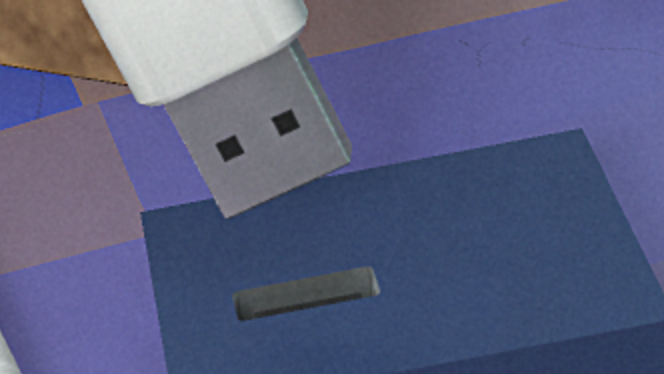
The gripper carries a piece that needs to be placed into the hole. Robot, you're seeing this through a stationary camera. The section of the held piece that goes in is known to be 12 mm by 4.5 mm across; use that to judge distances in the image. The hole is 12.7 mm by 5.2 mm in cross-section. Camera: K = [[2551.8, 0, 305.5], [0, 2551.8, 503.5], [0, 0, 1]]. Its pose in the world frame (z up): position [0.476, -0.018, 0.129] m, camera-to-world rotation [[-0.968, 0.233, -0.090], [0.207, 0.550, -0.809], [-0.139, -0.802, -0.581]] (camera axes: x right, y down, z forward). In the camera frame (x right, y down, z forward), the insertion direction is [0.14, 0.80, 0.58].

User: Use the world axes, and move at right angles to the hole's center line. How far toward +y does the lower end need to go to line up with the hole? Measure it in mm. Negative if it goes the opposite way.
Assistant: -0.1
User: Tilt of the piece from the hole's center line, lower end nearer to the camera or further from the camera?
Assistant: Nearer
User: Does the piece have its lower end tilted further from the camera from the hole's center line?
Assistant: No
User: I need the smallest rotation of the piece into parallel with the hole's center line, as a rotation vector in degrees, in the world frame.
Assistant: [-12, -17, 0]
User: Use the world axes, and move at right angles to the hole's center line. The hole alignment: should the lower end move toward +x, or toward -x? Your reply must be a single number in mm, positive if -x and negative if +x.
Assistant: -0.2
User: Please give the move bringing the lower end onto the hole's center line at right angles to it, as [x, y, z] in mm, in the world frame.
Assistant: [0.2, -0.1, 0.0]
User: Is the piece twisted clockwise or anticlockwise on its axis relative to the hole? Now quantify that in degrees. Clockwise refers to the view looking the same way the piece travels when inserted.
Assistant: 8° clockwise
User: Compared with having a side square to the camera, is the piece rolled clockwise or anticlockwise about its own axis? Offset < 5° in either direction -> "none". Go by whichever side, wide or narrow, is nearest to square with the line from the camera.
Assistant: Clockwise
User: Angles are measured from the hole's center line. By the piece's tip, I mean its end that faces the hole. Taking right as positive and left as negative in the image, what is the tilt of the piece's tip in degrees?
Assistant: 18°
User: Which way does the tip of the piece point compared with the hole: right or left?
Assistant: Right
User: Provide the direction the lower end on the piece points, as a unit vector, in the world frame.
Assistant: [-0.28, 0.21, -0.94]
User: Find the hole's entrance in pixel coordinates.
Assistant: (305, 293)
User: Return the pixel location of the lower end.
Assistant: (289, 183)
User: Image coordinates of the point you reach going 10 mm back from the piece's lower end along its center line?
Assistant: (236, 82)
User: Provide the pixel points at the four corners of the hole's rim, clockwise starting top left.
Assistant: (231, 292), (371, 265), (381, 294), (238, 322)
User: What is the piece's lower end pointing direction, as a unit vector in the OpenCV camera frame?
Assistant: [0.45, 0.80, 0.40]
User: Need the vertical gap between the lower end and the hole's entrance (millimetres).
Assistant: 11.0
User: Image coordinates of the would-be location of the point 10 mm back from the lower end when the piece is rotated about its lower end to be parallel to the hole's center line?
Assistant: (272, 78)
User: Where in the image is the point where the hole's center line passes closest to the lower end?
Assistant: (287, 184)
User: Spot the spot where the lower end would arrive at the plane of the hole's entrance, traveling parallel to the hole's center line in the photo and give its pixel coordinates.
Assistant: (307, 293)
